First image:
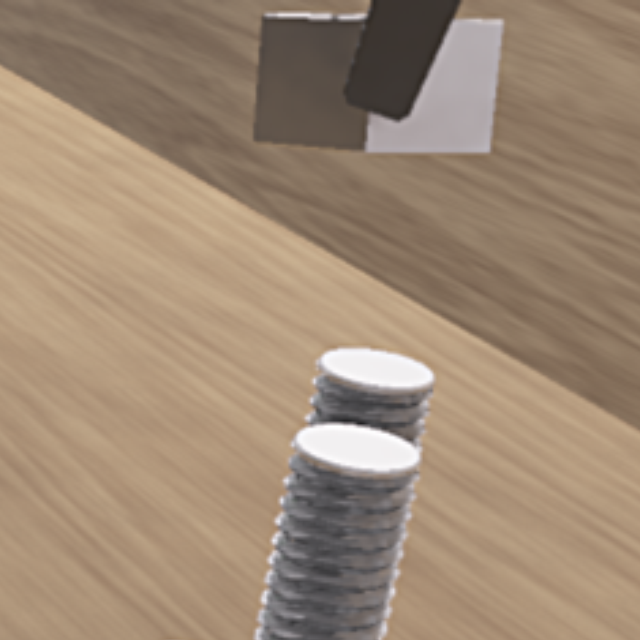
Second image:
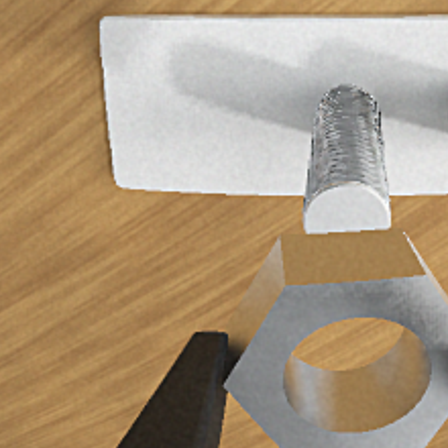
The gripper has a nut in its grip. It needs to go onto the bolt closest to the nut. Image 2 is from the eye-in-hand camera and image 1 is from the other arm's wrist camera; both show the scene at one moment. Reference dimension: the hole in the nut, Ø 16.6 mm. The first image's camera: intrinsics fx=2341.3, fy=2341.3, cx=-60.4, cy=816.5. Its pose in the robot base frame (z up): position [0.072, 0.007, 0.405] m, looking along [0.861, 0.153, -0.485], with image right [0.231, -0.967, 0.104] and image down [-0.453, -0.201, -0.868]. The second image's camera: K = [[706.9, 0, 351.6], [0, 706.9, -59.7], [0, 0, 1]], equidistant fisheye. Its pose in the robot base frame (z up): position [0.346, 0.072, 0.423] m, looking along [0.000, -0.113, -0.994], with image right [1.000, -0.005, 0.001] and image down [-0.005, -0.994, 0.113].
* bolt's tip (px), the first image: [357, 446]
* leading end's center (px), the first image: [373, 145]
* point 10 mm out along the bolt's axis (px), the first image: [374, 366]
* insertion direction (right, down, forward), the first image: [-0.10, 0.87, 0.48]
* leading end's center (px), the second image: [342, 319]
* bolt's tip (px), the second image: [346, 222]
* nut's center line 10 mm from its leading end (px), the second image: [353, 361]
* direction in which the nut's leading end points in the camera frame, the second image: [-0.14, 0.00, 0.99]
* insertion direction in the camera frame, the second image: [0.00, -0.11, 0.99]
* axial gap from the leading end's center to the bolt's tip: 35.0 mm
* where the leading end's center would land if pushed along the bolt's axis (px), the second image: [344, 197]
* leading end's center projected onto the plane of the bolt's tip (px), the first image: [316, 440]
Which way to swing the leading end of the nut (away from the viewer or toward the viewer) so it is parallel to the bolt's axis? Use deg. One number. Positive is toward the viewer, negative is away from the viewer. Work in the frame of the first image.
-8
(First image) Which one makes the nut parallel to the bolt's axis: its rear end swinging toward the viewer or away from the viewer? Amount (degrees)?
toward, 8°
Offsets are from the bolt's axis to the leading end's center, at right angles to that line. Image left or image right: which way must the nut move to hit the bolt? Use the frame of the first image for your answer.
Image right
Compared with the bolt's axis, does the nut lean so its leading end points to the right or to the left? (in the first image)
right
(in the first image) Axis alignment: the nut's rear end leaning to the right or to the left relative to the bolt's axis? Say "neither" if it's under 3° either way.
left
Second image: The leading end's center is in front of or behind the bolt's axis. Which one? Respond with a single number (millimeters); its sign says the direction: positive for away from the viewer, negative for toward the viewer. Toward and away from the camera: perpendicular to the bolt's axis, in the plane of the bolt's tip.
-4.9
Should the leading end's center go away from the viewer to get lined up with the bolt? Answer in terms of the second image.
yes
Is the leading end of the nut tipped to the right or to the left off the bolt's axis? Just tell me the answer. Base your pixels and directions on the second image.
left
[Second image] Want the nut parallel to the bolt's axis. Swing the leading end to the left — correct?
no
